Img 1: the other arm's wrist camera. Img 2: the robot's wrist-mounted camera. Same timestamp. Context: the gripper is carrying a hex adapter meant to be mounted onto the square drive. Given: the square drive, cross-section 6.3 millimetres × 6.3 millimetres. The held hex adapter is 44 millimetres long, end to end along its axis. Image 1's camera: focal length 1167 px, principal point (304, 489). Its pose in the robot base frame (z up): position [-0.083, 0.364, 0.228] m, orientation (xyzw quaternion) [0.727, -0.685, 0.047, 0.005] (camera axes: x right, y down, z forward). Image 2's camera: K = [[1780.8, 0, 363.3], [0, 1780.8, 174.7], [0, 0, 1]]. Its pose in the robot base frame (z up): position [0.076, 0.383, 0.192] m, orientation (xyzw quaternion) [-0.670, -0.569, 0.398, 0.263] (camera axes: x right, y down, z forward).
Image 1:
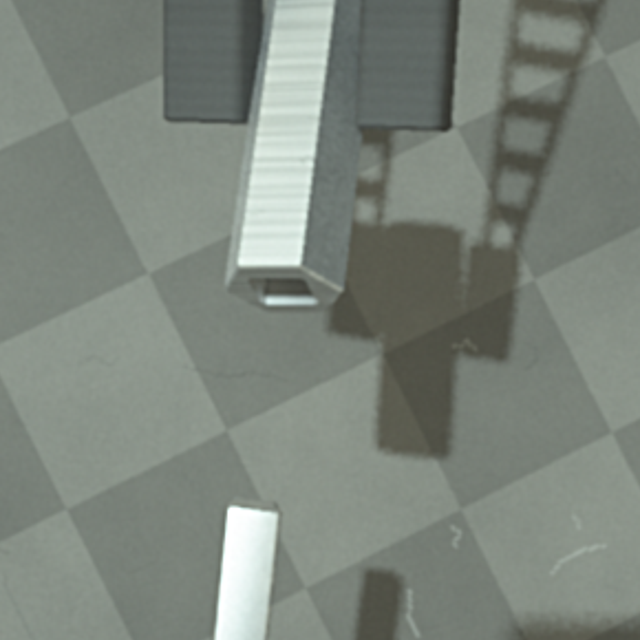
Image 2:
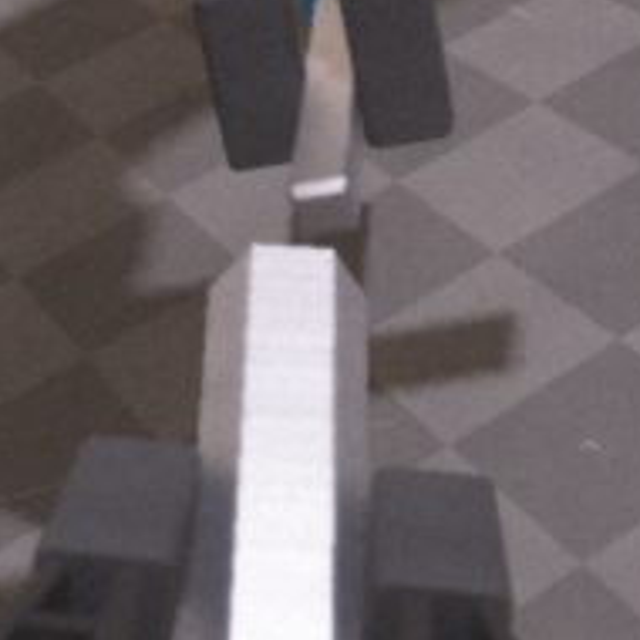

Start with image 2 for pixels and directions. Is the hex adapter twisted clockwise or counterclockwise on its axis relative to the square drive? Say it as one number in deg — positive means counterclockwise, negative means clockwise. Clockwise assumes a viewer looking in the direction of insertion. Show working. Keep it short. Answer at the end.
Across its leading end, its midline runs from (214, 285) to (361, 294)
Matched to the square drive, that would run from (216, 300) to (360, 280)
So it's rolled about 17° clockwise
So: -17

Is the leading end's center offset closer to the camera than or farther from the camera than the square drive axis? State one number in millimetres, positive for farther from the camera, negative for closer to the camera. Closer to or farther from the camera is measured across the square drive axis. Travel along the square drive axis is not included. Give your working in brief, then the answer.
Image 2: leading end at (288, 290), square drive at (322, 213)
Image 1: leading end at (282, 291), square drive at (255, 500)
Let g be the gap along the axis, d the offset away from image 2's camera, and s the offset to the right in image 2
s ≈ -2.4 mm
In image 2 it looks 7.2 mm out along the axis: 0.49 g + 0.87 d + 0.01 s = 7.2
In image 1 it looks 23.9 mm out along the axis: 1.0 g + 0.06 d + 0.02 s = 23.9
Solving: g = 24.3 mm, d = -5.4 mm
So: -5.4

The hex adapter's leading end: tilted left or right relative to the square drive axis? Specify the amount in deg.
4° left

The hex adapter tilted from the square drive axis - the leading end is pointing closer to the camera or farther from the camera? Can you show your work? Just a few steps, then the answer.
Leading end at (288, 290)
30 mm back along its center line: (279, 581)
If it were straight, that would be at (260, 499)
The difference has a component of 91.1 px farther from the camera
At about 10.25 px/mm, that's 91.1 / 10.25 = 8.9 mm
Its tail end leans asin(8.9 / 30) = 17° that way, so its leading end points closer to the camera
So: Closer

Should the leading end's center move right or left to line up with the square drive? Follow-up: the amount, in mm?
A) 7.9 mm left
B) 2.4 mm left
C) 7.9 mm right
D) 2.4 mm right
D
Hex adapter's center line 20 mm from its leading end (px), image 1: (303, 136)
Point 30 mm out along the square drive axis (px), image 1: (282, 248)
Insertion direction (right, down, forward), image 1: [-0.11, 0.99, 0.05]
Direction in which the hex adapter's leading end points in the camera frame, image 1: [-0.12, 0.96, -0.26]
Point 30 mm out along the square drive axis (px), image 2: (304, 377)
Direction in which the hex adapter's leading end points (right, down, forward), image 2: [-0.01, -0.71, 0.70]
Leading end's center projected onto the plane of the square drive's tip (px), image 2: (305, 165)
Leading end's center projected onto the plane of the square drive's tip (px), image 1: (260, 504)
